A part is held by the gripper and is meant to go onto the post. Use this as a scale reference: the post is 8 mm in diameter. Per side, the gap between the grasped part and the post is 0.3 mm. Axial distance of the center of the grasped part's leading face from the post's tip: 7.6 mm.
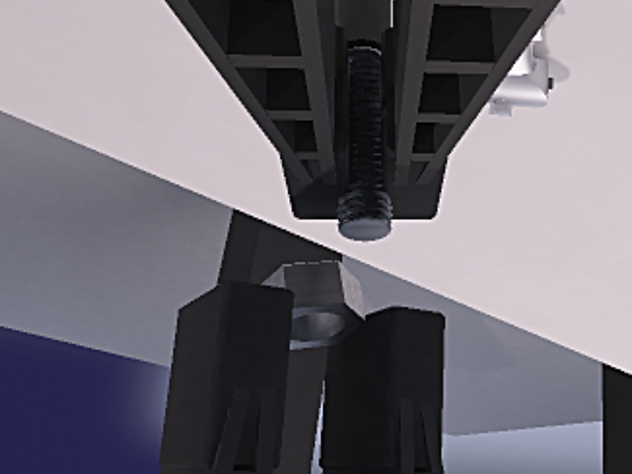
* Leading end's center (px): (307,284)
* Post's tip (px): (364,230)
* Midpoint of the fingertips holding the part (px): (313,310)
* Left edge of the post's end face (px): (338,230)
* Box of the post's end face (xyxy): [338, 219, 391, 241]
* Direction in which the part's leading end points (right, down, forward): [-0.23, -0.85, 0.47]
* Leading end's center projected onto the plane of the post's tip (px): (308,236)
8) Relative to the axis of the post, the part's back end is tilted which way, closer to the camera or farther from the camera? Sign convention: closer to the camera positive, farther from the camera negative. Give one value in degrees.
7
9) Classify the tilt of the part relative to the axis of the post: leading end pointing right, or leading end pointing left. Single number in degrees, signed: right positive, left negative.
-9
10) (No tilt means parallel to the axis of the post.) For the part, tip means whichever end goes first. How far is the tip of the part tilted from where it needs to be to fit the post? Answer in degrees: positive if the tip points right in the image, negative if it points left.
-9°
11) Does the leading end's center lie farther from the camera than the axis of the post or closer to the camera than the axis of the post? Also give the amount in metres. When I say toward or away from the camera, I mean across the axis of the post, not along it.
Farther, 0.0022 m
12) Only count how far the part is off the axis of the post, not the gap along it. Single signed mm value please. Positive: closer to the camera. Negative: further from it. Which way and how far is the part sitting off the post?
-2.2
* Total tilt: 11 degrees
